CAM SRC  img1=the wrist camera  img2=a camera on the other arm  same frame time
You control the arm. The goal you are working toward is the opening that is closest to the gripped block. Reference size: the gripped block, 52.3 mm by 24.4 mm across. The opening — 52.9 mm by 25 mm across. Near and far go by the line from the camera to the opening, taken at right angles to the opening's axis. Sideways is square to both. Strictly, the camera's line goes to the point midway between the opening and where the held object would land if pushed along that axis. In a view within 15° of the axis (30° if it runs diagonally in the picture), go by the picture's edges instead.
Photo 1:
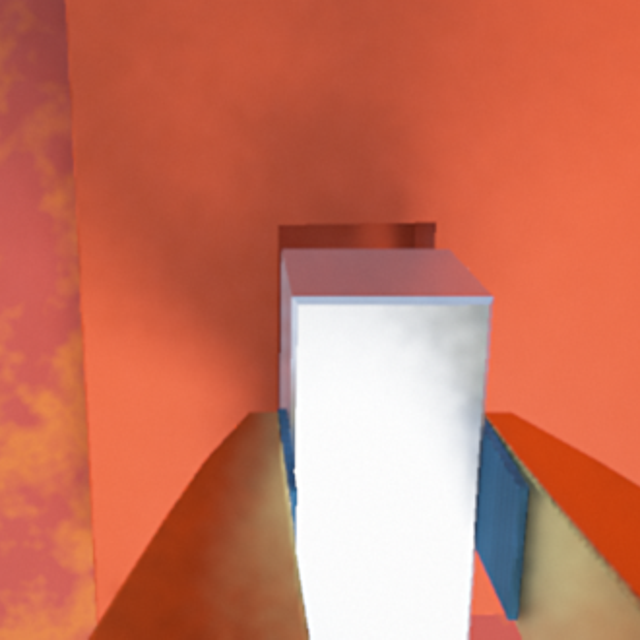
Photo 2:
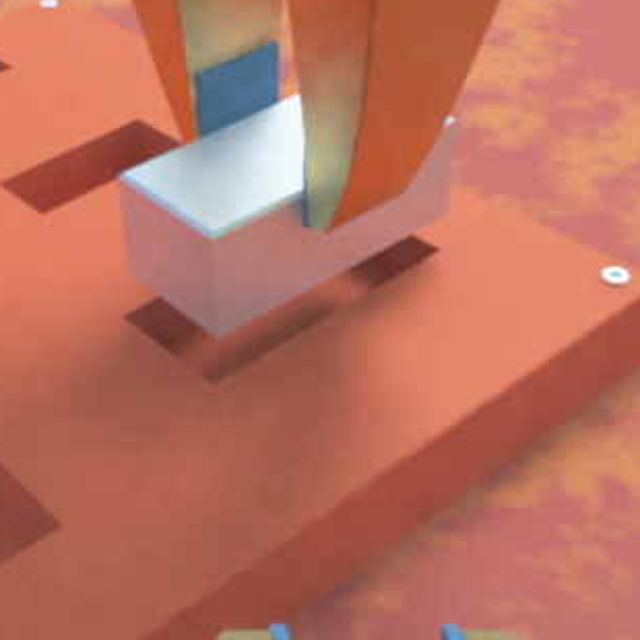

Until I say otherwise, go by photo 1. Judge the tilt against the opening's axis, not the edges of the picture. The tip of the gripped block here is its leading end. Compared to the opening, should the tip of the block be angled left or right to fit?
Left.
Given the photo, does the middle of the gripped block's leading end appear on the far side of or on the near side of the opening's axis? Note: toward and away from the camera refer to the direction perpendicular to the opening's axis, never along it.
far side
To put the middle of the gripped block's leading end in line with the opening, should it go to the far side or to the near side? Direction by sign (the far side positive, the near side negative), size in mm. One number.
-0.8
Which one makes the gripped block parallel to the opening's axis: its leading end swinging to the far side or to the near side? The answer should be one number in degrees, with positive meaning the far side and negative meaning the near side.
1
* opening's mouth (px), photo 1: (354, 380)
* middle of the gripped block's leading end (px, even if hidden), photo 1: (358, 409)
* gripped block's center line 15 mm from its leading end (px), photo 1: (377, 467)
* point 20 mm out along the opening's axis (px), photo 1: (382, 445)
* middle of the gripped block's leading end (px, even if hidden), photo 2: (289, 245)
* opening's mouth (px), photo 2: (283, 282)
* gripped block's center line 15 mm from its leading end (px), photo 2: (289, 172)
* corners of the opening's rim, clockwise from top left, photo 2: (122, 316), (341, 197), (441, 249), (213, 384)
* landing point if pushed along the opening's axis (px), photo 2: (291, 281)
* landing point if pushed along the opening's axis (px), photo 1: (349, 386)
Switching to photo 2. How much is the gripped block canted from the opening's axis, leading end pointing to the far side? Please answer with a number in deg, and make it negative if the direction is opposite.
0
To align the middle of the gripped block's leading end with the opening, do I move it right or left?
left
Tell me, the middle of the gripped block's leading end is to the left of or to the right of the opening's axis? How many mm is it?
1.4 mm right
